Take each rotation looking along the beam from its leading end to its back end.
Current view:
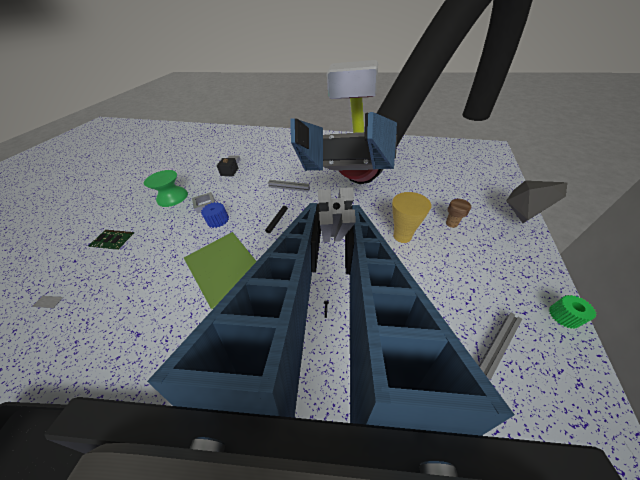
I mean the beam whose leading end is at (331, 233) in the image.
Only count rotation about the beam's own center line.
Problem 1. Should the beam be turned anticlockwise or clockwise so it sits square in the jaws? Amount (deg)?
anticlockwise, 7°
